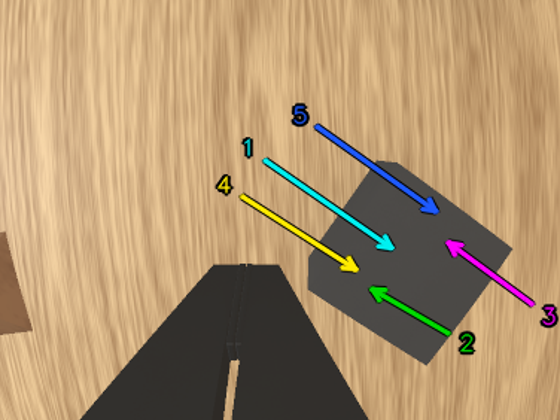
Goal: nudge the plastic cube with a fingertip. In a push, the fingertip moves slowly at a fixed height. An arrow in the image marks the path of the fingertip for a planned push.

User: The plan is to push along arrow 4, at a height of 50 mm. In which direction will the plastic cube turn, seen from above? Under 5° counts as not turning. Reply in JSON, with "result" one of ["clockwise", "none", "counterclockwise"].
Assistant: {"result": "counterclockwise"}
